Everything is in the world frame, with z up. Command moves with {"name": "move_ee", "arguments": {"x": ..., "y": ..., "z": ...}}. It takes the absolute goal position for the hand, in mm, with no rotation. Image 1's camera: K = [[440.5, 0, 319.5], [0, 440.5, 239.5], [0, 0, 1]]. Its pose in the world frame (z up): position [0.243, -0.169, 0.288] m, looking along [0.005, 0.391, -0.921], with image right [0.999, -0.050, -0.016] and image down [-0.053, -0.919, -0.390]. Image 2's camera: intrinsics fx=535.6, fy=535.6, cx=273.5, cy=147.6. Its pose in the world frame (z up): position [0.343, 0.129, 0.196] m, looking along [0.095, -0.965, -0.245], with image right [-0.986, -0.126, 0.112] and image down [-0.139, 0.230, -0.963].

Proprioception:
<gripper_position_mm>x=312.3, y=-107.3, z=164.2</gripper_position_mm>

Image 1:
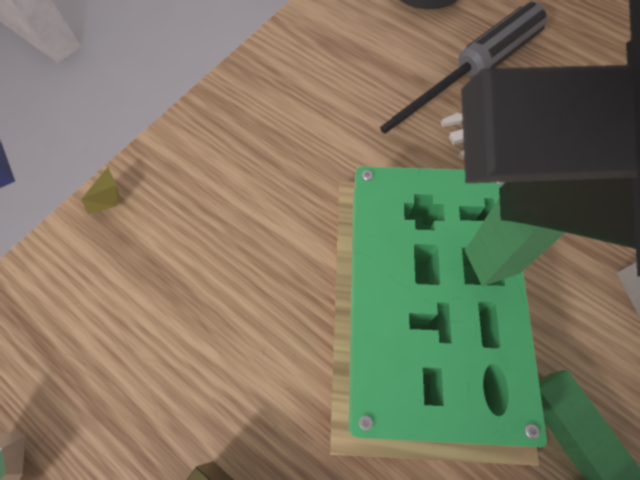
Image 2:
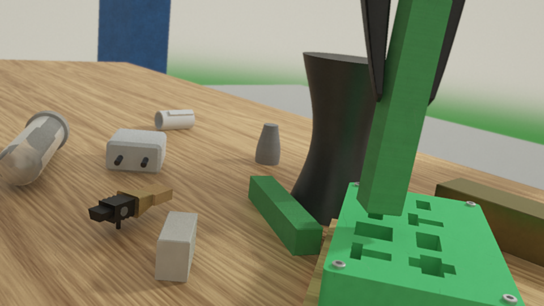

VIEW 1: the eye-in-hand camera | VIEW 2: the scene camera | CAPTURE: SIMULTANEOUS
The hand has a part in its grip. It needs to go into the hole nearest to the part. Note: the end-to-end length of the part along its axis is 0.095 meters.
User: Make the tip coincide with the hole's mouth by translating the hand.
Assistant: {"name": "move_ee", "arguments": {"x": 312.7, "y": -105.2, "z": 153.6}}

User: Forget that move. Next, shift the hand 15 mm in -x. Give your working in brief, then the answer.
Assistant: Now at x=312.3, y=-107.3, z=164.2
Move by x=-15.0, y=0.0, z=0.0
x: 312.3 - 15.0 = 297.3
y: -107.3 + 0.0 = -107.3
z: 164.2 + 0.0 = 164.2
Answer: {"name": "move_ee", "arguments": {"x": 297.3, "y": -107.3, "z": 164.2}}
